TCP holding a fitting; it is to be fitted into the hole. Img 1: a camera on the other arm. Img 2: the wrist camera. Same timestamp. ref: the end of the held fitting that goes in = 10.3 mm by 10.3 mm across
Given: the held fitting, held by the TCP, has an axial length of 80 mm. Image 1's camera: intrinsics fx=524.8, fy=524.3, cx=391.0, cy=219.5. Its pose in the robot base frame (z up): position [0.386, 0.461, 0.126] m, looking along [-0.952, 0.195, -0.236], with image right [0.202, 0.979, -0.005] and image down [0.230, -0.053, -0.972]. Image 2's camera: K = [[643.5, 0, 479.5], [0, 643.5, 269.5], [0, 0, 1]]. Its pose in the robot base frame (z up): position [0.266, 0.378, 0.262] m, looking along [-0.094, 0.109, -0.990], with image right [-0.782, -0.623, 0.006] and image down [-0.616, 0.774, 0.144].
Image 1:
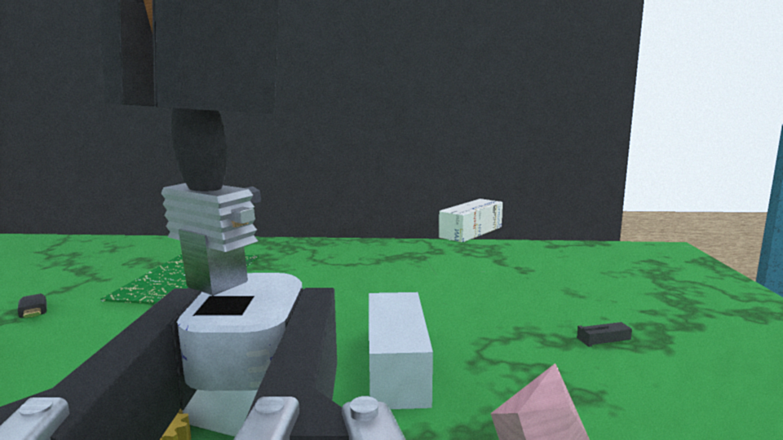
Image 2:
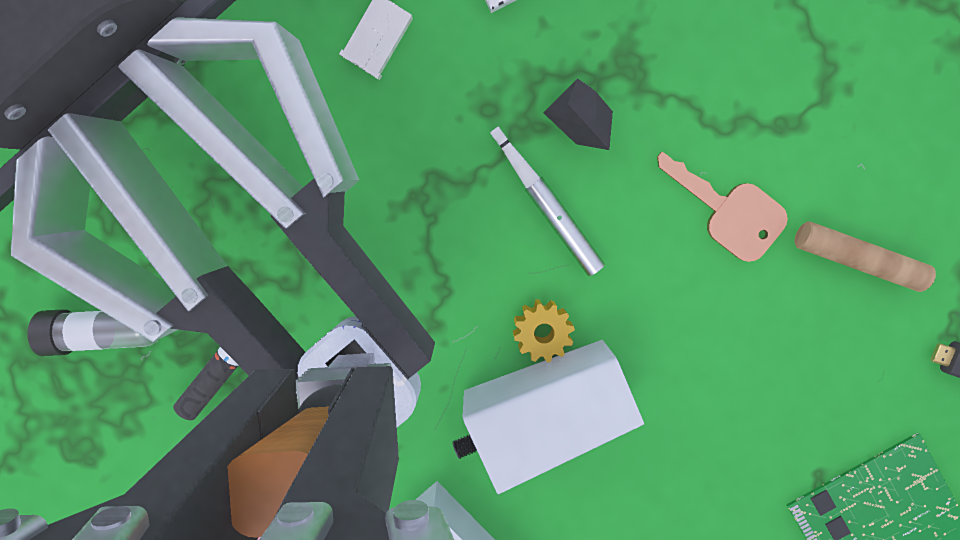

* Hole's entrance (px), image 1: x=225, y=305
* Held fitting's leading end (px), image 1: x=217, y=284
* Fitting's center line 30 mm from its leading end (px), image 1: x=202, y=164
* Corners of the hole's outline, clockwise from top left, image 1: x=209, y=295, x=255, y=295, x=242, y=315, x=192, y=315
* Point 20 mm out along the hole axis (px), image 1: x=217, y=227
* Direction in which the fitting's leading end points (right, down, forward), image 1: [0.03, 0.96, 0.26]
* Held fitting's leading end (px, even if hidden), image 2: x=357, y=370
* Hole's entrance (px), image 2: x=352, y=366
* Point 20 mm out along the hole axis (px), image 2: x=337, y=386
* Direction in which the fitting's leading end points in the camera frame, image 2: [-0.01, -0.11, 0.99]
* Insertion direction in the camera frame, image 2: [0.01, -0.12, 0.99]
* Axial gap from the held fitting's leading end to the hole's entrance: 4.7 mm
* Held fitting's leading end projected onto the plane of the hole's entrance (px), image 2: x=361, y=366
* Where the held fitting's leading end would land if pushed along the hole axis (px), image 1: x=219, y=302

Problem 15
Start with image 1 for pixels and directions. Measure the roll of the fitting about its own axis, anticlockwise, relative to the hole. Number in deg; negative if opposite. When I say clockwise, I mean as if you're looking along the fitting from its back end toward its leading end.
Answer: -36

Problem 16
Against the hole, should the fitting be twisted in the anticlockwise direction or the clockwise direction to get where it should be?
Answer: anticlockwise

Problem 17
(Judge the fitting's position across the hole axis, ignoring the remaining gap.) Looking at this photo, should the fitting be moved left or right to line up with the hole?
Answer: It should be moved right.

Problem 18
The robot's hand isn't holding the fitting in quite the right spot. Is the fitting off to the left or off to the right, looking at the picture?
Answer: It's off to the left.

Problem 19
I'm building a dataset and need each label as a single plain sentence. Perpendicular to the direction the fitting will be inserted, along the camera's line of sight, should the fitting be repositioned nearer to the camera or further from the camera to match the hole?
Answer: It should be repositioned nearer to the camera.

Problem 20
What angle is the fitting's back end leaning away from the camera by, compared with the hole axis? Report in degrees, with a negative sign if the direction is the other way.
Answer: 1

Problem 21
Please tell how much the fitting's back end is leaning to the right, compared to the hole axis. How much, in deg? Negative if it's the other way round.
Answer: -1

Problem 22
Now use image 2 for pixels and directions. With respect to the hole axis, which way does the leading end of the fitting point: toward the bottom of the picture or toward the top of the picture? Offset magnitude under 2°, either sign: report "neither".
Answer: neither

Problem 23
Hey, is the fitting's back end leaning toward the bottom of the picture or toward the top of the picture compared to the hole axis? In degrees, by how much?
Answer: Up, 1°
